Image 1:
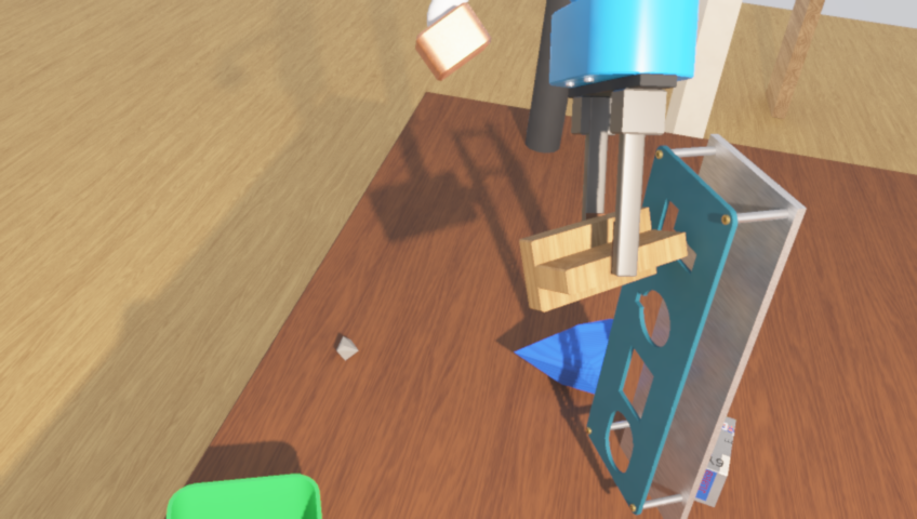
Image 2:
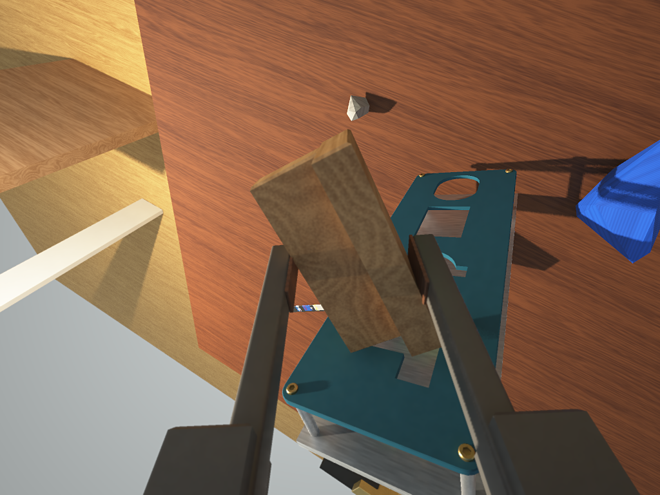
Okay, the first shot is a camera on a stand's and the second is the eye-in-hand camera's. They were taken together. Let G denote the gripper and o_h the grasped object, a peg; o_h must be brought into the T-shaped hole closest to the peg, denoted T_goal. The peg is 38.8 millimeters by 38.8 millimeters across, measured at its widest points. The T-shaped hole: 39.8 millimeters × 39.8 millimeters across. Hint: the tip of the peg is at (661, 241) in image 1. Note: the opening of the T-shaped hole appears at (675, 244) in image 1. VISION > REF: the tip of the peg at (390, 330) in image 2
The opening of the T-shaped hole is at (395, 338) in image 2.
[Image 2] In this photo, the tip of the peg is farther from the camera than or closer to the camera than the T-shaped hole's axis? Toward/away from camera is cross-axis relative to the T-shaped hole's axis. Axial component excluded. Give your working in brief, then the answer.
Image 2: tip at (390, 330), T-shaped hole at (395, 338)
Image 1: tip at (661, 241), T-shaped hole at (675, 244)
Let g be the gap along the axis, d the offset away from image 2's camera, and s the offset to the right in image 2
s ≈ -1.3 mm
In image 2 it looks 3.8 mm out along the axis: 0.65 g + 0.76 d = 3.8
In image 1 it looks -3.0 mm across the axis (down is positive): 0.98 d - 0.18 s = -3.0
Solving: g = 9.7 mm, d = -3.3 mm
Final answer: closer
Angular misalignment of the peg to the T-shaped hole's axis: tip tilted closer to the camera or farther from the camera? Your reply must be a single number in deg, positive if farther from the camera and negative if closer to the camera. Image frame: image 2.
-7
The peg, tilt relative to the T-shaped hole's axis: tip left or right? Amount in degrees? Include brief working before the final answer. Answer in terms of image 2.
Tip at (390, 330)
50 mm back along its center line: (341, 238)
If it were straight, that would be at (371, 236)
The difference has a component of 30.1 px left
At about 2.66 px/mm, that's 30.1 / 2.66 = 11.3 mm
Its rear end leans asin(11.3 / 50) = 13° that way, so its tip points right
Final answer: right, 13°
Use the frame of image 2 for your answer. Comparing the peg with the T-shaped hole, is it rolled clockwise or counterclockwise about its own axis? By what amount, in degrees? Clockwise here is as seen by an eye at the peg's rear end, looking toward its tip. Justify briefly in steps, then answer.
Across its tip, its midline runs from (353, 343) to (430, 316)
Matched to the T-shaped hole, that would run from (356, 329) to (430, 330)
So it's rolled about 27° counterclockwise
Final answer: counterclockwise, 27°
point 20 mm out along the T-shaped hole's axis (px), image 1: (644, 248)
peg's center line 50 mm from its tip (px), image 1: (594, 262)
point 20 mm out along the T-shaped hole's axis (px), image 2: (389, 307)
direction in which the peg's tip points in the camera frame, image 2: [0.45, 0.81, 0.37]
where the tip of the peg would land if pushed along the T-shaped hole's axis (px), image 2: (393, 344)
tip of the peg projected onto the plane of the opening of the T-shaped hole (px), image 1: (676, 239)
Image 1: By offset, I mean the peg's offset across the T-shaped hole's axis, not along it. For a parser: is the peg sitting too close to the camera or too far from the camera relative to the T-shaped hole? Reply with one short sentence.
It is too close to the camera.
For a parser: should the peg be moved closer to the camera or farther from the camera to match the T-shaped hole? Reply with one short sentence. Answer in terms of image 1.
It should be moved farther from the camera.
